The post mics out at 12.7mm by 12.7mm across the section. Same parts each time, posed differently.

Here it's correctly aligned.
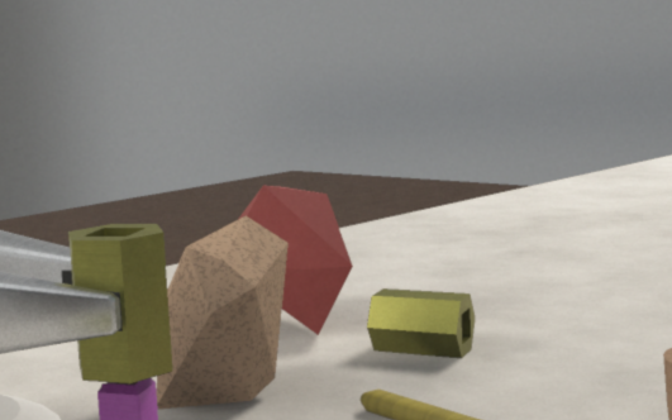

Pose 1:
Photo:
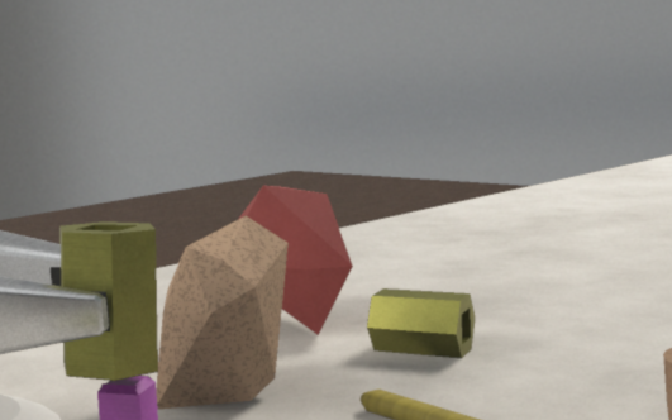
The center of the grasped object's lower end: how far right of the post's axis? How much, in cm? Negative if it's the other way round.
-0.41
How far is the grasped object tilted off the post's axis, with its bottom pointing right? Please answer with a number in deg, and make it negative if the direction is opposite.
-3
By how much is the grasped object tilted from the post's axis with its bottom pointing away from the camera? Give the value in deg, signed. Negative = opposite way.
-3
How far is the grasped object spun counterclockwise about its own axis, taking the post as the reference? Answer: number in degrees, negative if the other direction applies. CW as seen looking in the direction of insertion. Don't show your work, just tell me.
0
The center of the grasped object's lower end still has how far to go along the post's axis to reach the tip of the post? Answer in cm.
0.49 cm

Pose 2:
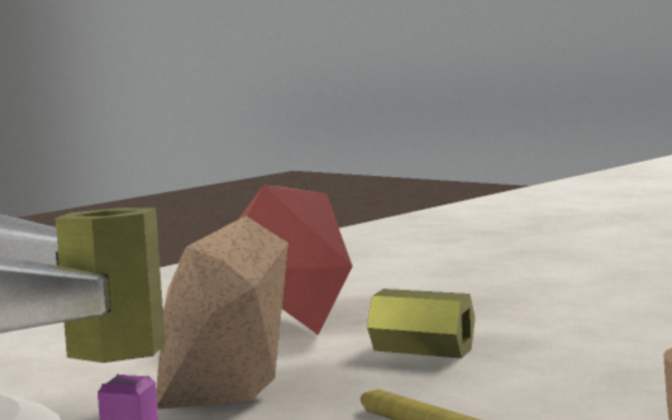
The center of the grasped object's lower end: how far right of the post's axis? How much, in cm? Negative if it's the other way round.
-0.20
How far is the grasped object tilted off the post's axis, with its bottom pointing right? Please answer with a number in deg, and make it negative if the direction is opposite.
0
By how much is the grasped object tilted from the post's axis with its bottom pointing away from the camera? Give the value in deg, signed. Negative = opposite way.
-3
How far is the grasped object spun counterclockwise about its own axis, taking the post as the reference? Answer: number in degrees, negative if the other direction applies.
-20
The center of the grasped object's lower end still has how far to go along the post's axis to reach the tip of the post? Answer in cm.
0.78 cm

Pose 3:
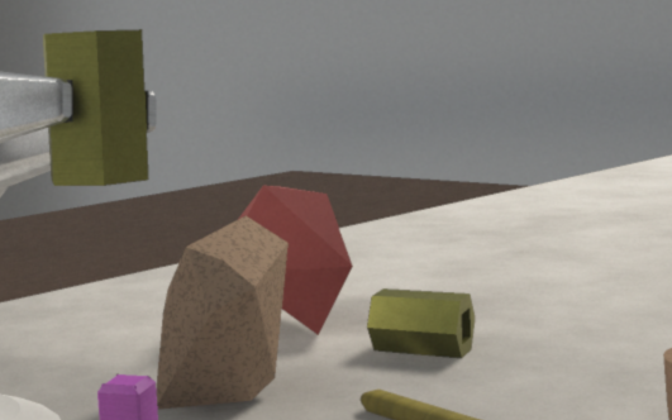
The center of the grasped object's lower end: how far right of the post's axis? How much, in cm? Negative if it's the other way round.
-0.32
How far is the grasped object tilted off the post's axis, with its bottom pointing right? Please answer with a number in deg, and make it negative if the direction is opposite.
-1
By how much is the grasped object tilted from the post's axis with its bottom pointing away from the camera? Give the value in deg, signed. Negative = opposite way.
-1
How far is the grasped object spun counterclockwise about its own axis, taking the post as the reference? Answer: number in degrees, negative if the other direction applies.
+1
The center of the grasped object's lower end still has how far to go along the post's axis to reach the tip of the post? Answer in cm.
5.65 cm

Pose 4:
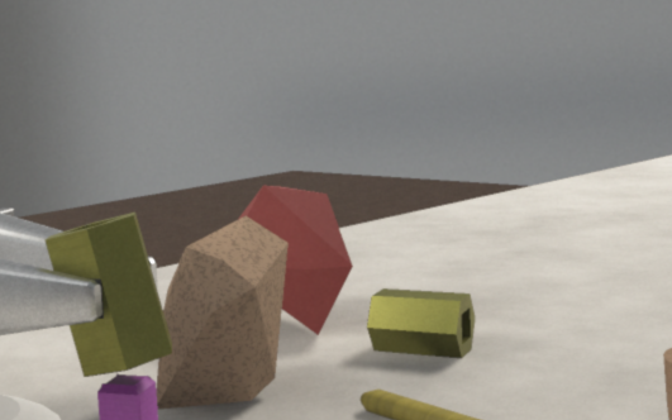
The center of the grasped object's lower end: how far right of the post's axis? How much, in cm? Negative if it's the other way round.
+0.13
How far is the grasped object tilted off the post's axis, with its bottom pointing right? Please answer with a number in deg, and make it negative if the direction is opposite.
+12
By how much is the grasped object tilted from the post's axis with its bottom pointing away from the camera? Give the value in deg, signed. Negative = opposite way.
-6
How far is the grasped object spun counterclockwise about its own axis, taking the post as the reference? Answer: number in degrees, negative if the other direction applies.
-7
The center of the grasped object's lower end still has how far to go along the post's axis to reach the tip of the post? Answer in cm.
0.59 cm

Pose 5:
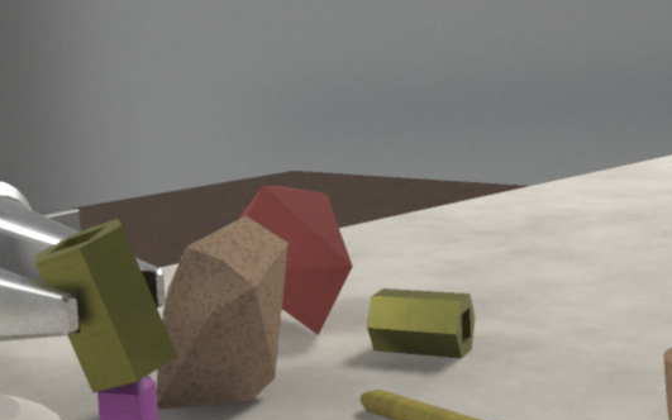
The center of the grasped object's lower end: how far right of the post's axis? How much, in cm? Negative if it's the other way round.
+0.22
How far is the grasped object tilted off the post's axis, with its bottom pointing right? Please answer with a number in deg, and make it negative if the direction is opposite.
+19
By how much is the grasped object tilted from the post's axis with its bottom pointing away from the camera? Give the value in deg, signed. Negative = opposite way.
0
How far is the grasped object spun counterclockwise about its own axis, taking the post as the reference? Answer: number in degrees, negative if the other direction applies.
-1
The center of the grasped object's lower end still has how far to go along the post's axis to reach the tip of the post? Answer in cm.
0.42 cm

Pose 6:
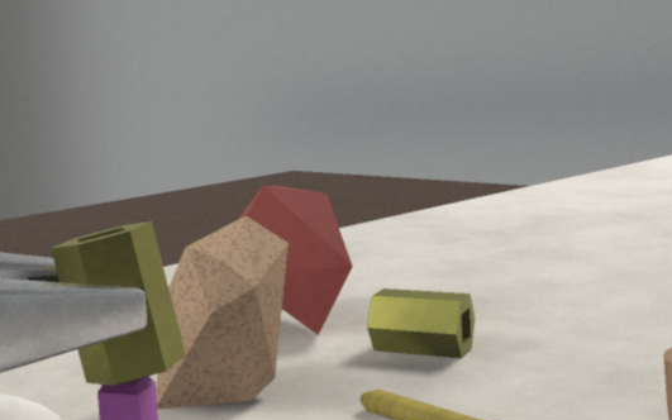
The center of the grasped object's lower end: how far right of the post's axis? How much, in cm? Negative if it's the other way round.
+0.31
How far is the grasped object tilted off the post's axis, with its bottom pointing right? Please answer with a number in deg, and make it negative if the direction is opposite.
+10
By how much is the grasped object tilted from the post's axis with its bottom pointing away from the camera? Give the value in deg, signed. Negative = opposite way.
-5
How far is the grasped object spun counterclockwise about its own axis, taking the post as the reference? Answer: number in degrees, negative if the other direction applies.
+30
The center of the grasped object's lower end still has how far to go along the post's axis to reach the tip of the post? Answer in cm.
0.30 cm

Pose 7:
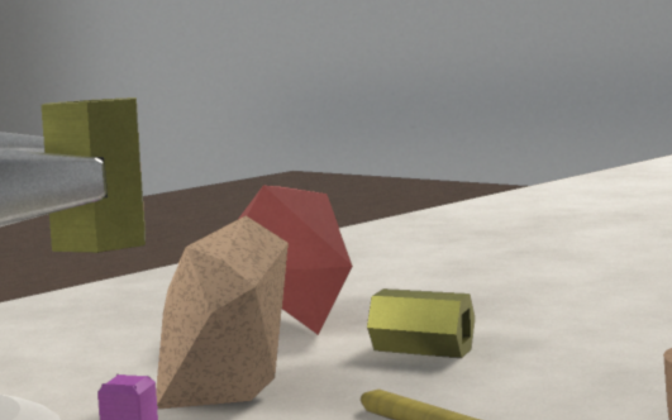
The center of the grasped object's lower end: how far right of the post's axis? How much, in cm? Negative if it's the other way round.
-0.44
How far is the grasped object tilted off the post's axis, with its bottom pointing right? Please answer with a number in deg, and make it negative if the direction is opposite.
0
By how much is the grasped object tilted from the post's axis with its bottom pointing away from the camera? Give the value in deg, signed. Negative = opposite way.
-1
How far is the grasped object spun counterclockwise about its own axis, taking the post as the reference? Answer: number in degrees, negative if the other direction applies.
-7
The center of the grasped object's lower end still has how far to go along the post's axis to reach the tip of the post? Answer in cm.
3.88 cm
